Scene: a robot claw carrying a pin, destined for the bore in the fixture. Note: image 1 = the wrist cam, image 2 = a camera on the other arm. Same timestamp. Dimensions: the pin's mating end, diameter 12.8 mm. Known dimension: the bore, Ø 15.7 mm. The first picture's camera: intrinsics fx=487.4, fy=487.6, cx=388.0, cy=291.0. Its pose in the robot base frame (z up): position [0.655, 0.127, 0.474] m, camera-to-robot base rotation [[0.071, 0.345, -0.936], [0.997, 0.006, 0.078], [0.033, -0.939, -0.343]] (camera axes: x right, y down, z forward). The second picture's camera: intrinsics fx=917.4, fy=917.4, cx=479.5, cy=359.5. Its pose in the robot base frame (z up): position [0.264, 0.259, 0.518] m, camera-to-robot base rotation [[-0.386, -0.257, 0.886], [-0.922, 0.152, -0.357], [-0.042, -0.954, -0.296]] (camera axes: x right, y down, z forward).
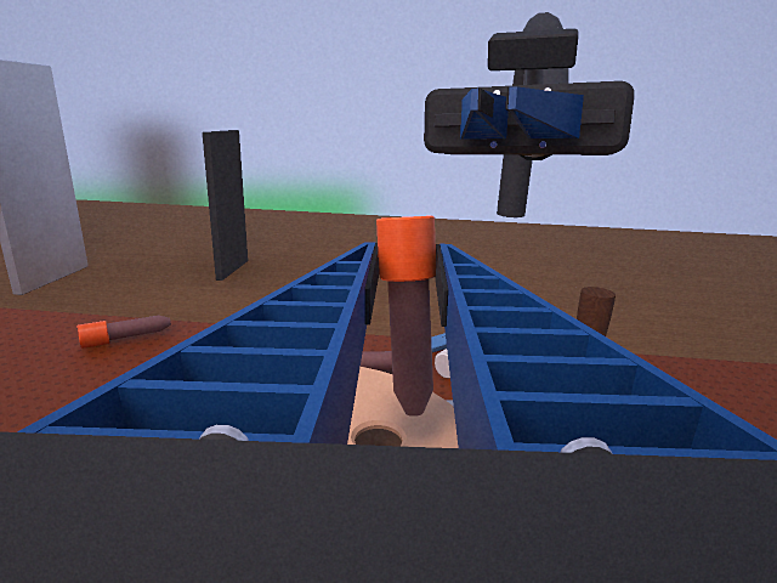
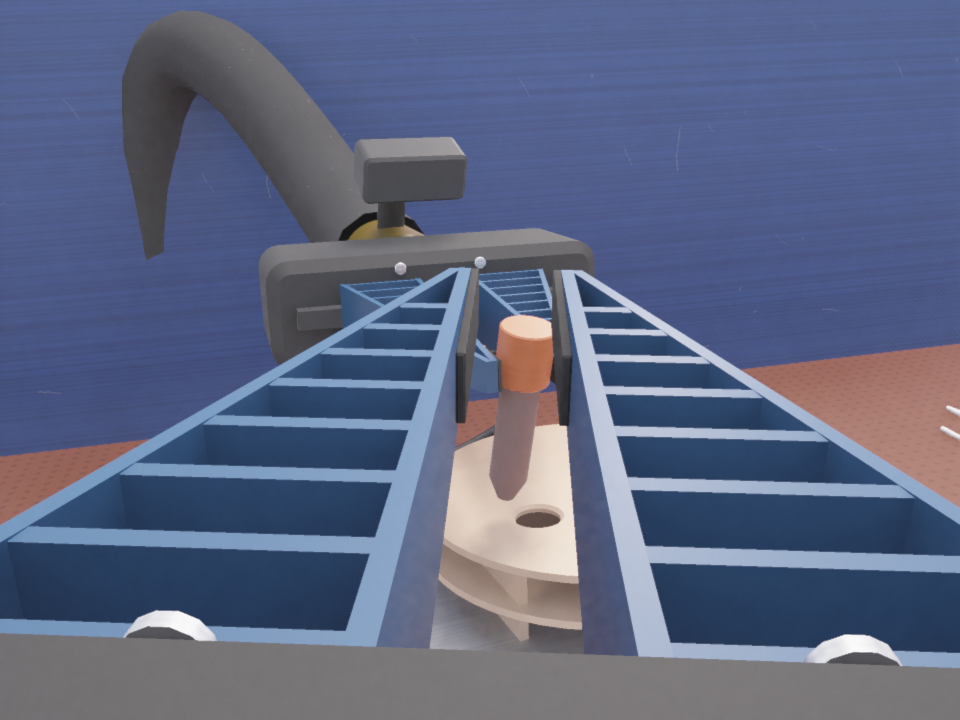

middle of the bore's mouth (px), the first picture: (378, 436)
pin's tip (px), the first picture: (414, 412)
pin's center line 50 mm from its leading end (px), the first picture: (407, 258)
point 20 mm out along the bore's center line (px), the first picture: (380, 383)
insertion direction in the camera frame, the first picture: [-0.03, 0.94, 0.34]
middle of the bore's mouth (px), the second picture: (537, 515)
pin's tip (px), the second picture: (505, 495)
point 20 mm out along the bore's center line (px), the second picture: (536, 461)
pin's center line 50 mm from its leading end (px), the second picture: (523, 362)
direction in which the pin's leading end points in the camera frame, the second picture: [-0.10, 0.89, 0.44]
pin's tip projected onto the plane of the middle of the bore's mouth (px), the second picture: (506, 521)
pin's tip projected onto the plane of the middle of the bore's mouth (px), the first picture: (412, 437)
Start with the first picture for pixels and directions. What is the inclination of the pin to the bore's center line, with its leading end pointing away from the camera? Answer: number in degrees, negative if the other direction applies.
-11
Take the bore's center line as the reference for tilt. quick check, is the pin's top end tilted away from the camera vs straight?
yes
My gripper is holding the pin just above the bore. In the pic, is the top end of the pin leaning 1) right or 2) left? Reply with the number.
2
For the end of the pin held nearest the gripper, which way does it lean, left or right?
left
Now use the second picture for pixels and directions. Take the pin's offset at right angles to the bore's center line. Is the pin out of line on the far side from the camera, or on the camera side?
On the camera side, 3.9 mm.
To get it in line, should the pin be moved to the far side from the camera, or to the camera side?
To the far side from the camera, 3.9 mm.
